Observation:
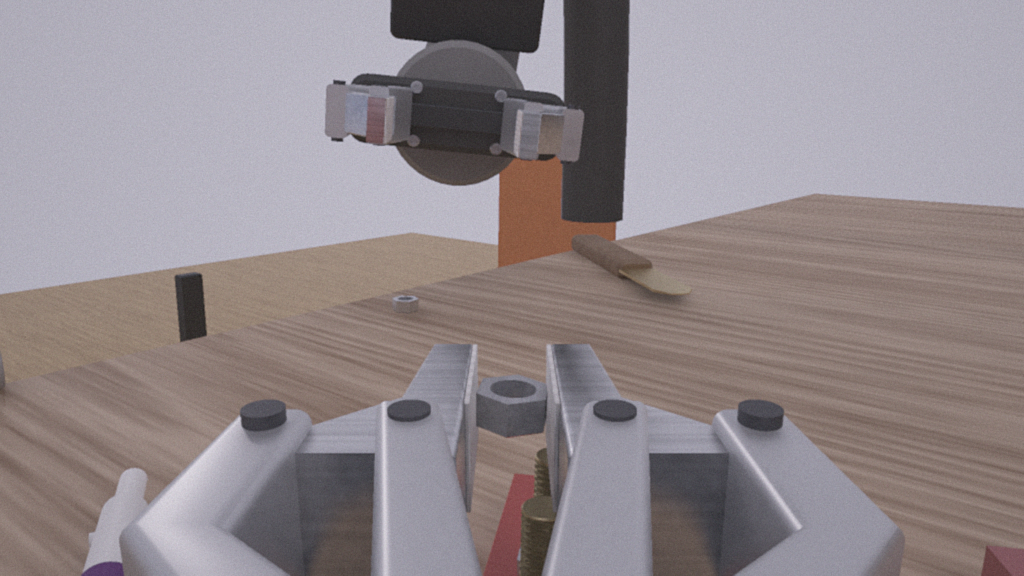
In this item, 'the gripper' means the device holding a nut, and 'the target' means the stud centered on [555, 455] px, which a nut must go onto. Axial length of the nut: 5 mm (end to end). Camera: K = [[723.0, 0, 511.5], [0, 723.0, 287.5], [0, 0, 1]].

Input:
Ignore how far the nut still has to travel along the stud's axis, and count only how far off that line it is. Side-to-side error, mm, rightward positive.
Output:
-6 mm
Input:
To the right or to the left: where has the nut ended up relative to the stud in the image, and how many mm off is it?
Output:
To the left, 6 mm
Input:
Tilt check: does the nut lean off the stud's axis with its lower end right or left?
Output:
Left
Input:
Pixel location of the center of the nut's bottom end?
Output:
x=511, y=422
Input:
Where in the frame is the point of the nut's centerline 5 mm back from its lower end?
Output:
x=513, y=389
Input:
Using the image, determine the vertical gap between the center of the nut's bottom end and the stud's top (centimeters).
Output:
0.5 cm
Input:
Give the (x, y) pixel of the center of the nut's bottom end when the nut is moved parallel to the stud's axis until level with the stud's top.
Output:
x=510, y=454
